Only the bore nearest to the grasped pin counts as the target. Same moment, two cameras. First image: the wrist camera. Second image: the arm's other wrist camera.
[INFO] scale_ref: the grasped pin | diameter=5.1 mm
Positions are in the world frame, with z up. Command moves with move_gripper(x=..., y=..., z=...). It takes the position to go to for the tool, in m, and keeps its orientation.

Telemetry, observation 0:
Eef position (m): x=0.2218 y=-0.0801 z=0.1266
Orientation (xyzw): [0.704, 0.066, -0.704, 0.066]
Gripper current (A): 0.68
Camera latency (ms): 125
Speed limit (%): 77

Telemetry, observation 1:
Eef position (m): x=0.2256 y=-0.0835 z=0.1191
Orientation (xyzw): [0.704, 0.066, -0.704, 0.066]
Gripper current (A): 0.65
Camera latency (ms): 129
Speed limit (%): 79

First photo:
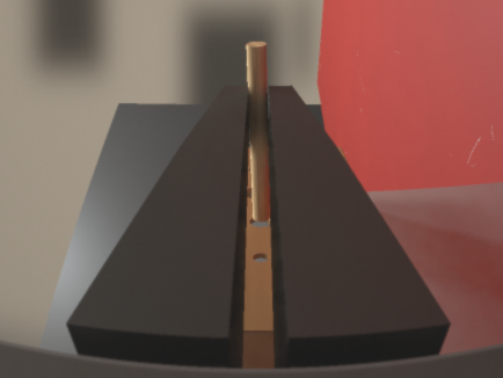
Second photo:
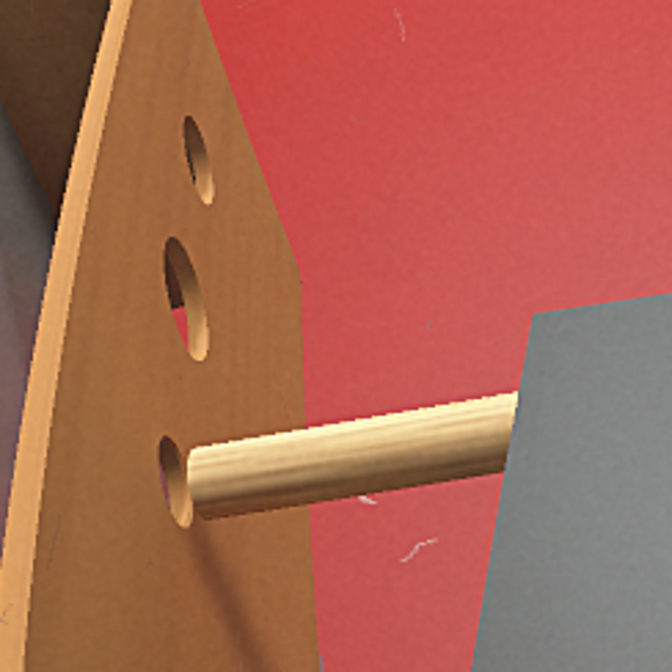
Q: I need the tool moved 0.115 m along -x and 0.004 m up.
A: move_gripper(x=0.1106, y=-0.0835, z=0.1231)
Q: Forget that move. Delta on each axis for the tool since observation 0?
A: x=0.0038 y=-0.0034 z=-0.0075
